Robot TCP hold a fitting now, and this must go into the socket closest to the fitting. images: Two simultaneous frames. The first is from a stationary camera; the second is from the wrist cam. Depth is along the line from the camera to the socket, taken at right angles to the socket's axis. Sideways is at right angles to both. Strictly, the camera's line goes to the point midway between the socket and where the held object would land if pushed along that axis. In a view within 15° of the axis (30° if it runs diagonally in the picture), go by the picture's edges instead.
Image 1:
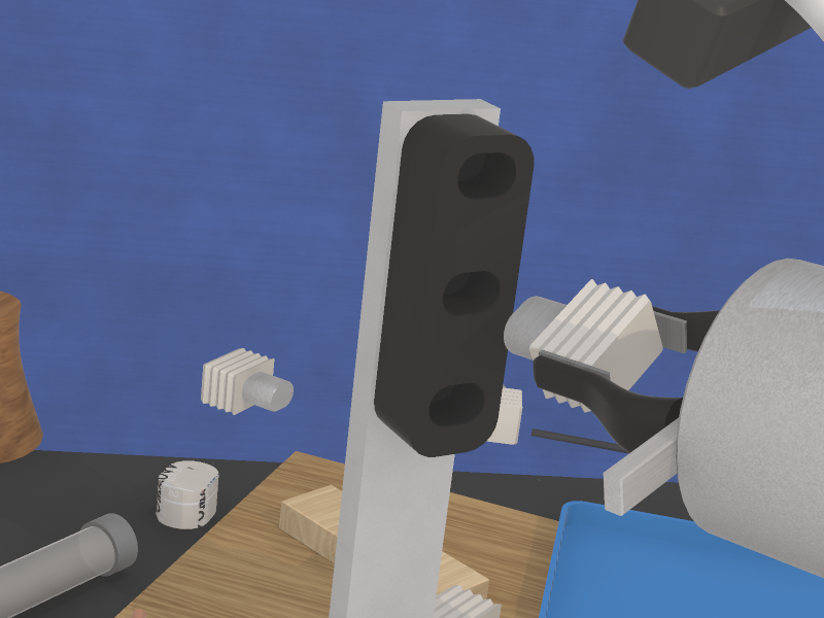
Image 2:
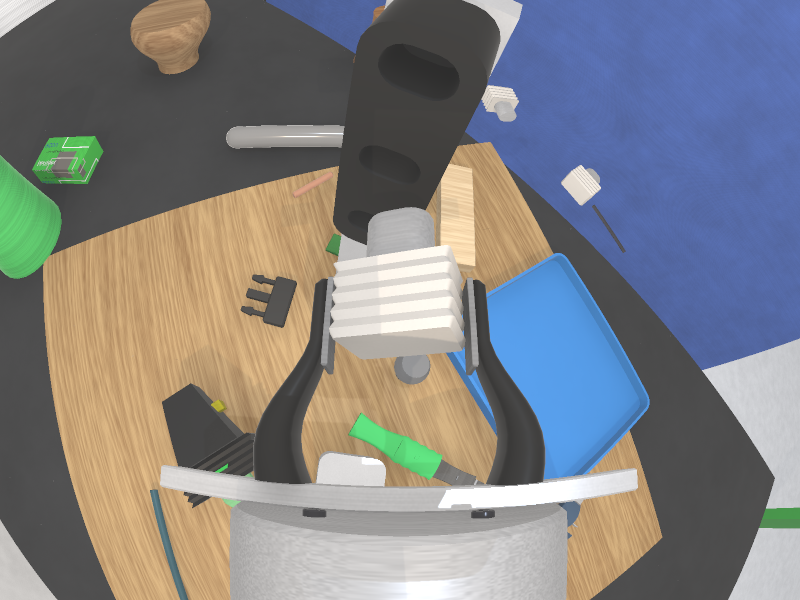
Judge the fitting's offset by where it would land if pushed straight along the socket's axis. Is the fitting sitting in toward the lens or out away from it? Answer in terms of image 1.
out
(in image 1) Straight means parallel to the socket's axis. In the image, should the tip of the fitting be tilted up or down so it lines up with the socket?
up
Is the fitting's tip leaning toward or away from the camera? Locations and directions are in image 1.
It's leaning toward the camera.
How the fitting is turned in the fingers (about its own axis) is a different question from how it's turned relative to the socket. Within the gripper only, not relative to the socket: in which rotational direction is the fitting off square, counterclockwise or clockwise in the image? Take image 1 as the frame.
Counterclockwise
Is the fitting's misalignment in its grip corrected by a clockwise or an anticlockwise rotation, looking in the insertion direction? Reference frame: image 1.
Clockwise
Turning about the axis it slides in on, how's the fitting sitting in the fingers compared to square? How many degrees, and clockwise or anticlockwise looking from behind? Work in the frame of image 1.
17 degrees anticlockwise
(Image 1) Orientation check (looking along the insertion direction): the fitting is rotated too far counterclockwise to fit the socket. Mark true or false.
True
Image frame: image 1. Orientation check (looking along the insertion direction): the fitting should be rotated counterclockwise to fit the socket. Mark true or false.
False
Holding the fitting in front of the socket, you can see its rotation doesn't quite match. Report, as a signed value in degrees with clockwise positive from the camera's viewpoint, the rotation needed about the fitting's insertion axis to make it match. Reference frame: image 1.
+30 degrees
